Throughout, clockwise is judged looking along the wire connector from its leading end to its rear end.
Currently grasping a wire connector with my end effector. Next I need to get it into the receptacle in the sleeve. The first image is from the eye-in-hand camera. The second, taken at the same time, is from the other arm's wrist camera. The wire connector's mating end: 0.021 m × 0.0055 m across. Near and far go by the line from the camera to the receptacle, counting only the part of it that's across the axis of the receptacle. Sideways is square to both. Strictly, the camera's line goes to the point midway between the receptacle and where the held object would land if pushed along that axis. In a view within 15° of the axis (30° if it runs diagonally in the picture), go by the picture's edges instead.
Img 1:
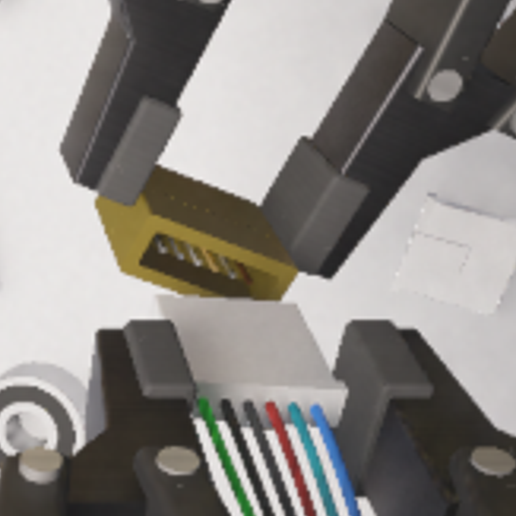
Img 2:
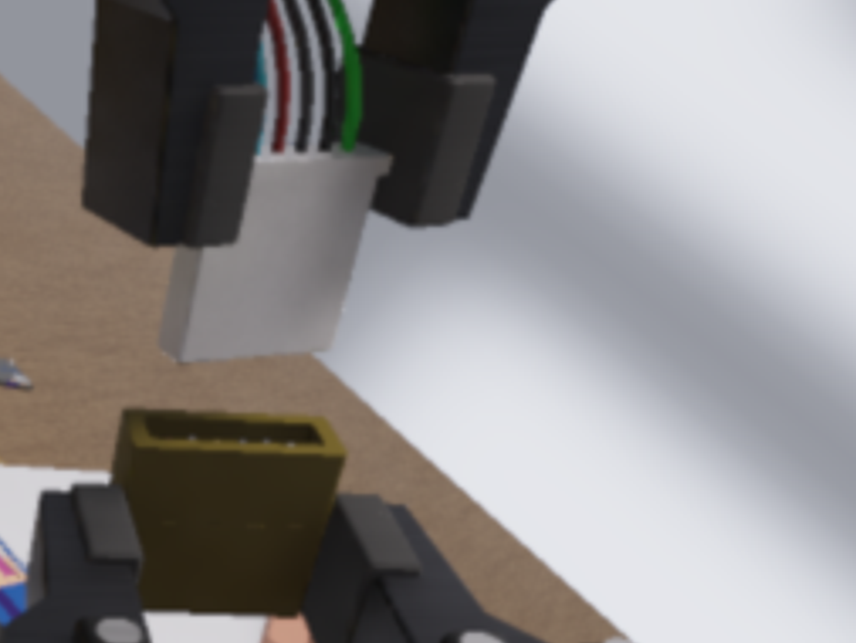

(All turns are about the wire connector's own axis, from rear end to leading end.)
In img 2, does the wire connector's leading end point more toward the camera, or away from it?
away
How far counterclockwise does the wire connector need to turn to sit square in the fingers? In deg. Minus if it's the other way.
-4
